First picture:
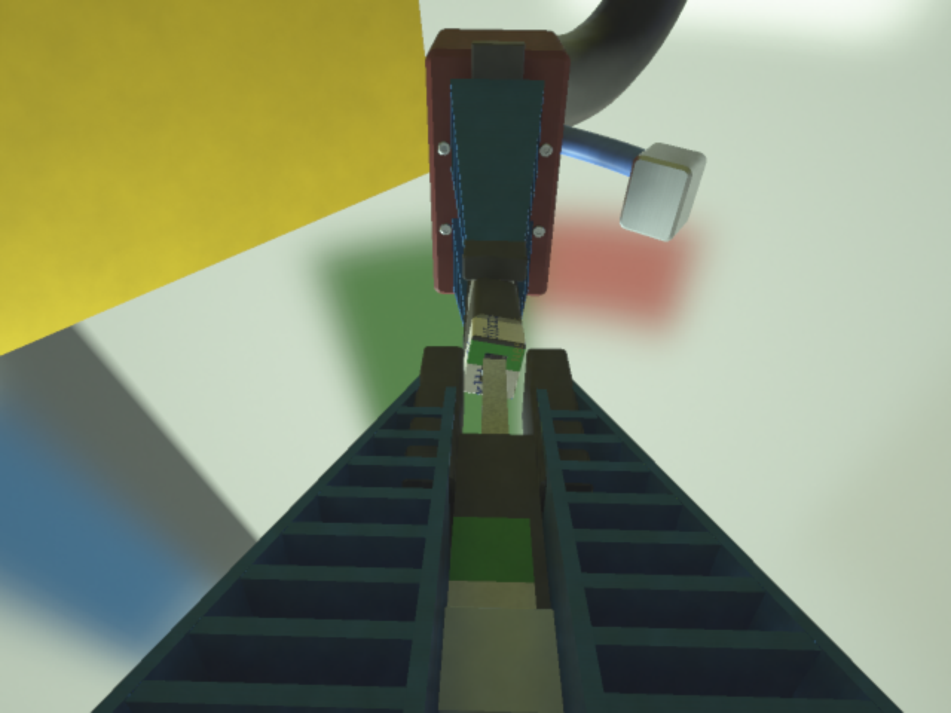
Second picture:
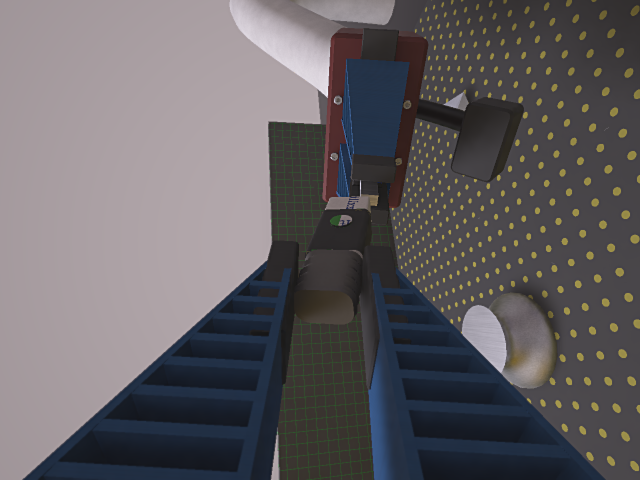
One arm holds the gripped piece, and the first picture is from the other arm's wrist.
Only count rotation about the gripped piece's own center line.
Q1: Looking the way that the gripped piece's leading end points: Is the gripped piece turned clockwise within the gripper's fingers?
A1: No
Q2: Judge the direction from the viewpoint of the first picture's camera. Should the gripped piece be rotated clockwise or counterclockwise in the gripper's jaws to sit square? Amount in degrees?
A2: Counterclockwise, 9.5°
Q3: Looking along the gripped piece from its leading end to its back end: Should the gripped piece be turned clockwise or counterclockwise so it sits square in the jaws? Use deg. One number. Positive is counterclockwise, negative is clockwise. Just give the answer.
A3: 9.5
